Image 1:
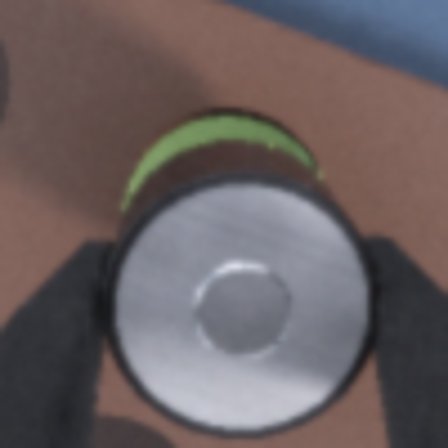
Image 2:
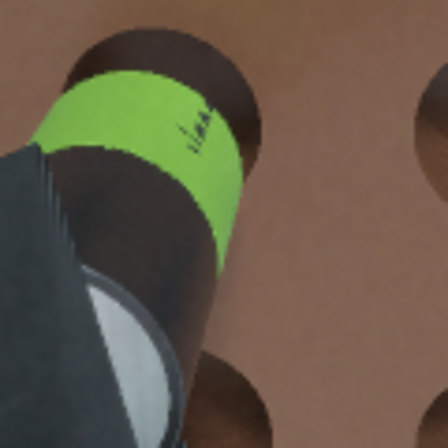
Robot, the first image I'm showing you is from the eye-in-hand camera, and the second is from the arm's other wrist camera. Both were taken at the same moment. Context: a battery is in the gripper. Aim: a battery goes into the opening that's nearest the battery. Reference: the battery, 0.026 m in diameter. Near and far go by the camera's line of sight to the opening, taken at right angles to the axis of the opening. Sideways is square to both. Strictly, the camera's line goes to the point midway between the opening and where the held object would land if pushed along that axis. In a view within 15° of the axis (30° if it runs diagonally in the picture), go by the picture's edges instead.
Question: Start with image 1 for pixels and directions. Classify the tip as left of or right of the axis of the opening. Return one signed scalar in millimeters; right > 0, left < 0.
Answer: 0.1

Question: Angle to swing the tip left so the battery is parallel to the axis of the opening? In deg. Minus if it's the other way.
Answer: -2

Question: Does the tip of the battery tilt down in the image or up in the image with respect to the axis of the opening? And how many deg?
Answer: up, 2°

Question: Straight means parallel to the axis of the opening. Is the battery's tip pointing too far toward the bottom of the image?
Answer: No
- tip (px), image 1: (226, 218)
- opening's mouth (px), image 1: (226, 206)
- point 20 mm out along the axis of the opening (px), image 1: (225, 226)
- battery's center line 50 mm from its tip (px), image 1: (242, 309)
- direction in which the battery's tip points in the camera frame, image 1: [-0.03, 0.04, 1.00]
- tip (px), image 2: (136, 170)
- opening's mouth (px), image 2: (158, 124)
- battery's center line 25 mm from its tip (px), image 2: (96, 263)
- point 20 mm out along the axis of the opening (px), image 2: (128, 193)
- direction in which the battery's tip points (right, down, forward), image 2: [0.21, -0.24, 0.95]
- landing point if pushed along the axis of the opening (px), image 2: (157, 124)
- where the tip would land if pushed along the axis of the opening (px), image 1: (227, 205)
